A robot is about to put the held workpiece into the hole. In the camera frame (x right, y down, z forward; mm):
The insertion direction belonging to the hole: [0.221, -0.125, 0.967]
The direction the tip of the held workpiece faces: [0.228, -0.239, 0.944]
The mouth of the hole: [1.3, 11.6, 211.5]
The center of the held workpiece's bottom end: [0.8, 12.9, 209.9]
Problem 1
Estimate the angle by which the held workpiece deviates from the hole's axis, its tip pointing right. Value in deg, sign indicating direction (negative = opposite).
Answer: 0
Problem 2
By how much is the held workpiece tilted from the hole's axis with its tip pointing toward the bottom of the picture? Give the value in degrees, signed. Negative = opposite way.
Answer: -7
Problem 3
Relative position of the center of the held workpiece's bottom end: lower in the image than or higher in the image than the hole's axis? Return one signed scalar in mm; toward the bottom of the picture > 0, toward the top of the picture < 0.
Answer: +1.0
